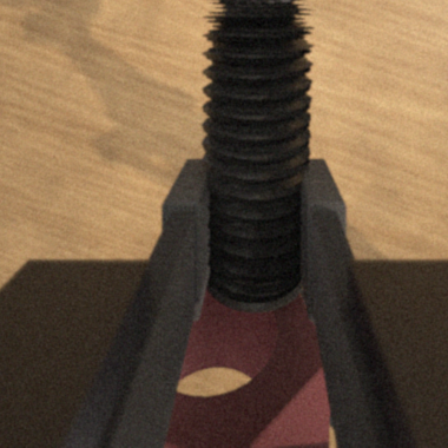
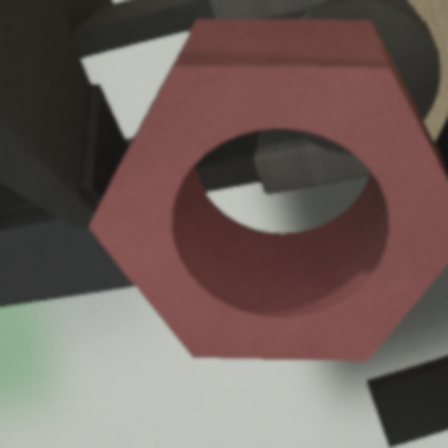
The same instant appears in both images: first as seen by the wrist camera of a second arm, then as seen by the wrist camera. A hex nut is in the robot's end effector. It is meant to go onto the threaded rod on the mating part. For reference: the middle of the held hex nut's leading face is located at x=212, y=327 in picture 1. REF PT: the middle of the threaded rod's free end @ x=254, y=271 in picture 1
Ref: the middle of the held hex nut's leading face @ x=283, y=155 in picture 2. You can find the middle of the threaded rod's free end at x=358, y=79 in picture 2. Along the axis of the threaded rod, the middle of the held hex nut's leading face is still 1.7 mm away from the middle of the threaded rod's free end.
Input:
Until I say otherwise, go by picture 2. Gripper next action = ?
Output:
Move the hex nut 12 mm right and 9 mm to the near side. Then guide it straight on.
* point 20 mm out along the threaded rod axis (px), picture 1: x=253, y=355
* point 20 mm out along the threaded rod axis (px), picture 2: x=377, y=137
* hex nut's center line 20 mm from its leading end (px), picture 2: x=280, y=228
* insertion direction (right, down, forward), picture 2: [0.00, -0.47, 0.88]
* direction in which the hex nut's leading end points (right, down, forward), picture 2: [0.03, -0.47, 0.88]
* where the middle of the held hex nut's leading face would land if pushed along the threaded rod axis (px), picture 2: x=282, y=149
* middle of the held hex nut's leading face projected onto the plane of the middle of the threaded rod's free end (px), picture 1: x=212, y=319

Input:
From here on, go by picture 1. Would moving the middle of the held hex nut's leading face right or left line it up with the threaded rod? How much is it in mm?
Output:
right, 8 mm

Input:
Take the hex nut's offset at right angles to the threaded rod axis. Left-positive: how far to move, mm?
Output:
-8 mm
